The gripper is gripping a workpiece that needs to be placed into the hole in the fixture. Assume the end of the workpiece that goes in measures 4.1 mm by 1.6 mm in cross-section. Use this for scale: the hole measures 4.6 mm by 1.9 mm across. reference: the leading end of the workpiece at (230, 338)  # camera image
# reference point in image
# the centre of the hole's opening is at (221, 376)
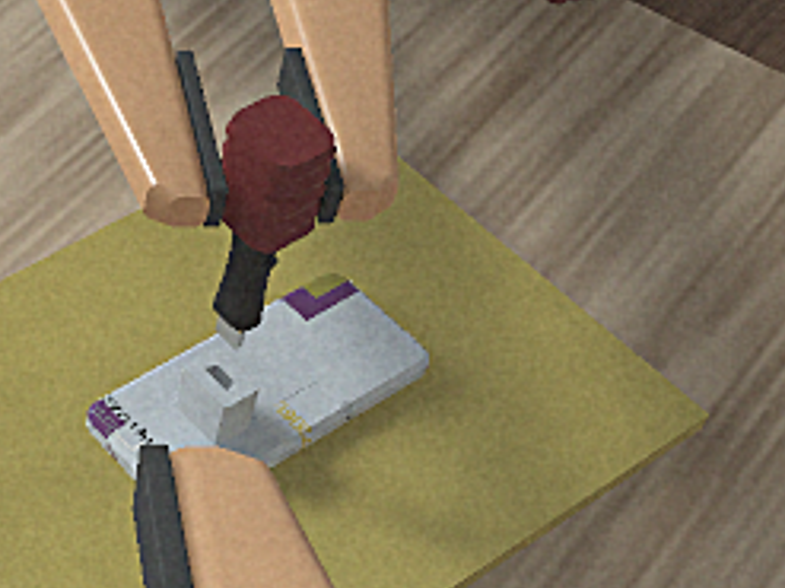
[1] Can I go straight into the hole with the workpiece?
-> Yes. It's lined up and straight, so slide it straight in.
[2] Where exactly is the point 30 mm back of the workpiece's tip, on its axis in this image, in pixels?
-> (273, 169)
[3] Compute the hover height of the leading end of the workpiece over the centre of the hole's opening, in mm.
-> 7.7 mm
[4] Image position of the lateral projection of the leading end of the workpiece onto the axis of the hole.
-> (230, 338)
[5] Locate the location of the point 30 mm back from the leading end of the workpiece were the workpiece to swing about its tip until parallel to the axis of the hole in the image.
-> (273, 169)
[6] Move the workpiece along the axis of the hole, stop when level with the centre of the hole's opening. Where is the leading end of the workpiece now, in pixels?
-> (220, 376)
